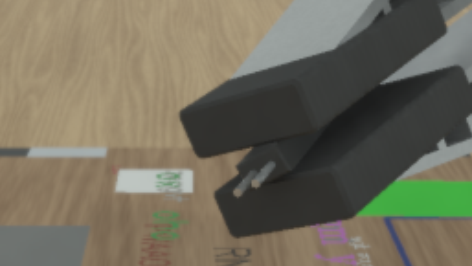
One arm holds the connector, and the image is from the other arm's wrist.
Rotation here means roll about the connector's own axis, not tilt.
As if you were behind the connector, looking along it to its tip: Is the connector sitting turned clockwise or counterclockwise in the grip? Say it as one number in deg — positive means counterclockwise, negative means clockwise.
-9
